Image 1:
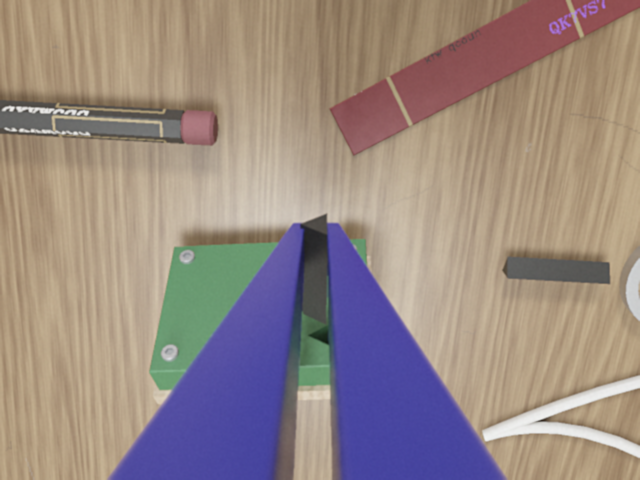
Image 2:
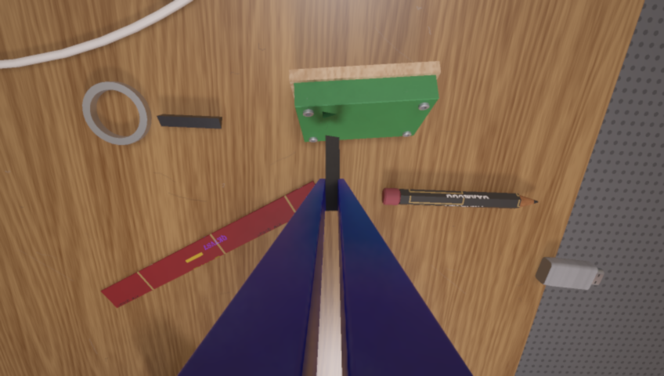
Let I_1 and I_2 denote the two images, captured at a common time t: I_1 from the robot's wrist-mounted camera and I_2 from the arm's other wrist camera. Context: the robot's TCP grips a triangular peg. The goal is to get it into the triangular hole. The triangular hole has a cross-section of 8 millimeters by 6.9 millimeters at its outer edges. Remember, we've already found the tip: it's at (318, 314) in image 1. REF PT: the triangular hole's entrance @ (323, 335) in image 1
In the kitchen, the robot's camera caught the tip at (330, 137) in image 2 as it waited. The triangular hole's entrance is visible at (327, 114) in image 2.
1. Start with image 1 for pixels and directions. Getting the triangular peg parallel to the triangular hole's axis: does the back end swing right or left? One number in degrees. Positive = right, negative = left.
-4

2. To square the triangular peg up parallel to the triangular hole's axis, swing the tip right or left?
Right

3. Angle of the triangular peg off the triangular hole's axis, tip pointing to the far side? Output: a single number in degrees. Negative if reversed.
-5
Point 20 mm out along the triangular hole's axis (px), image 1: (318, 295)
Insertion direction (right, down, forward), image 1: [0.06, 0.64, 0.76]
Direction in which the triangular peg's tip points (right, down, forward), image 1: [0.00, 0.71, 0.70]
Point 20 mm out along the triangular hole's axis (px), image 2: (329, 155)
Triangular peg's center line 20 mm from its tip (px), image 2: (330, 180)
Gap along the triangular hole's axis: 11.2 mm
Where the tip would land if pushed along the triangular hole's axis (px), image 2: (328, 114)
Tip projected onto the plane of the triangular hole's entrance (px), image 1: (320, 335)

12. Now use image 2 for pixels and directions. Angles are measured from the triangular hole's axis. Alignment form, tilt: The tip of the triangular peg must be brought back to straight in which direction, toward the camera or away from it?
The tip must be brought back 5° away from the camera.

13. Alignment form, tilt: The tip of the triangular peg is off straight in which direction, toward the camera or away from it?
The tip is off straight by 5° toward the camera.
